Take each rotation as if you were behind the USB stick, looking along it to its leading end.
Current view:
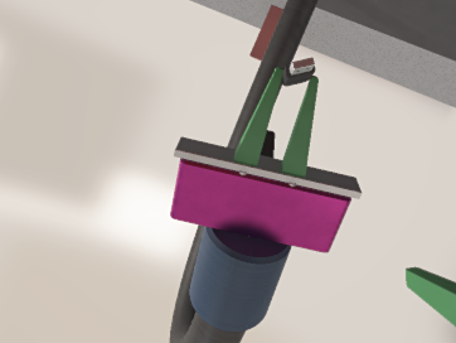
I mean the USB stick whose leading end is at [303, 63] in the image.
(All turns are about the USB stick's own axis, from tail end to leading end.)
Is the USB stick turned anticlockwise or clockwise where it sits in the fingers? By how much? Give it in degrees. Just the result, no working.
Clockwise, 26.4 degrees
